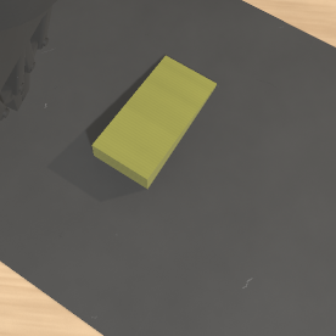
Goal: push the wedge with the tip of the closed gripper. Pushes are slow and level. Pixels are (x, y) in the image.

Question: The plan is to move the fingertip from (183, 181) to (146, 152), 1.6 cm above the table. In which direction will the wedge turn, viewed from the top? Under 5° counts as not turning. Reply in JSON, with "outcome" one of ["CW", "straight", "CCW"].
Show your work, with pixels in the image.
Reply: In the image, it goes mostly left.
The center of mass is at (148, 128). Projected to the push's height, it's at (148, 123).
The push's line passes below the center of mass.
Pushing left, below the center of mass, turns it clockwise.
Answer: {"outcome": "CW"}
